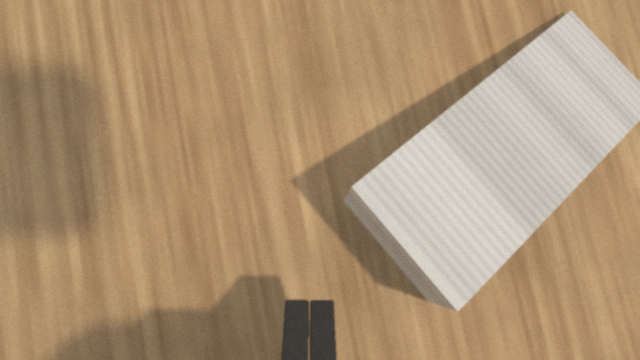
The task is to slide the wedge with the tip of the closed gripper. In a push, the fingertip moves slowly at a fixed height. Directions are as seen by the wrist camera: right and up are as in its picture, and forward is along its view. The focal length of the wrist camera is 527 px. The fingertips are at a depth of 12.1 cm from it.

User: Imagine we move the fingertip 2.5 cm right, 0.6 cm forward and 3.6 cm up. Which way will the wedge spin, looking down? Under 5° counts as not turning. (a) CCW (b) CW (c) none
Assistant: b
